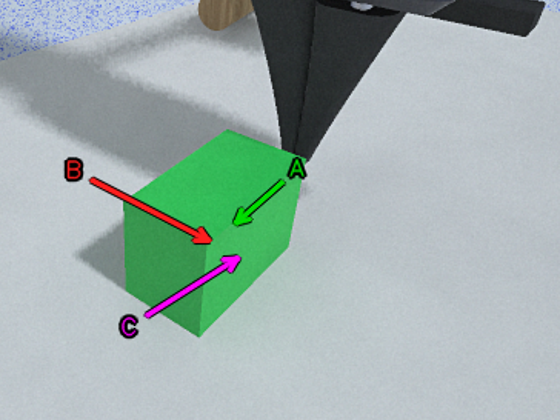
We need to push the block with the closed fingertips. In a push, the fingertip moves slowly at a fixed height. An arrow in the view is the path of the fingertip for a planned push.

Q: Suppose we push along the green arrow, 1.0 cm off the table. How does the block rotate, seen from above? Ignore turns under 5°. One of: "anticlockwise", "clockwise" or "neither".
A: neither
